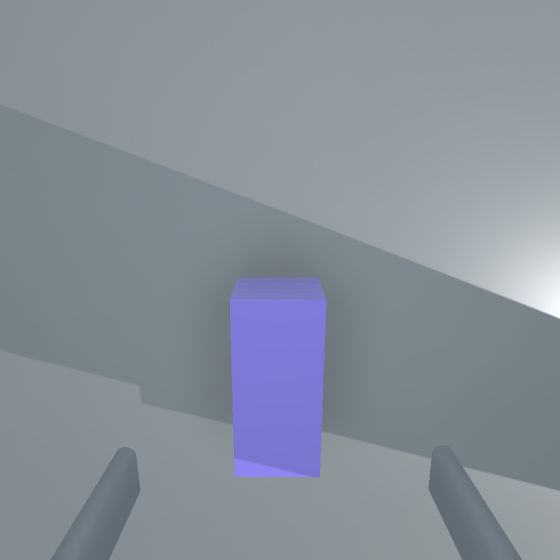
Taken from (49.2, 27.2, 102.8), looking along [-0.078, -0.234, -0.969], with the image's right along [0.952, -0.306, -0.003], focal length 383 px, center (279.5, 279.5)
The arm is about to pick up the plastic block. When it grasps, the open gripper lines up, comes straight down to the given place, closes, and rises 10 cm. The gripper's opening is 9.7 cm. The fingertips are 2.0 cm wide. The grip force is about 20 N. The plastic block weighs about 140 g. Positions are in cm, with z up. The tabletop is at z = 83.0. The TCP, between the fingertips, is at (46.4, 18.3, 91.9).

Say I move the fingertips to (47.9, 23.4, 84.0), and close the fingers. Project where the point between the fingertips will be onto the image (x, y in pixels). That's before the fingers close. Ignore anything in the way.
(279, 264)

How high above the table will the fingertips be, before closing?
1.0 cm

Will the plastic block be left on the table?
Yes

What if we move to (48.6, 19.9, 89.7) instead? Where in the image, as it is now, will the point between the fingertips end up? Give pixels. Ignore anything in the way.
(325, 376)

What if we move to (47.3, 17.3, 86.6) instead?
(306, 400)
